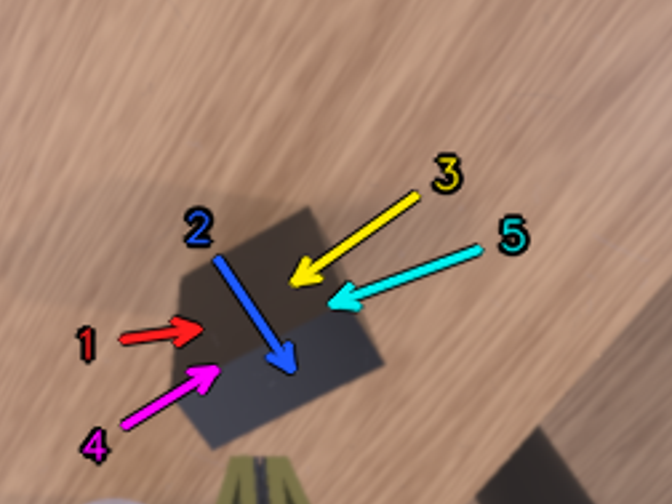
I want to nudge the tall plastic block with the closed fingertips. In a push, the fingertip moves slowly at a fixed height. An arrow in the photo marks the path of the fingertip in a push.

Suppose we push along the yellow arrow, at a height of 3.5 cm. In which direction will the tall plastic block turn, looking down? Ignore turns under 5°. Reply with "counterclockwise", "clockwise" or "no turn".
no turn
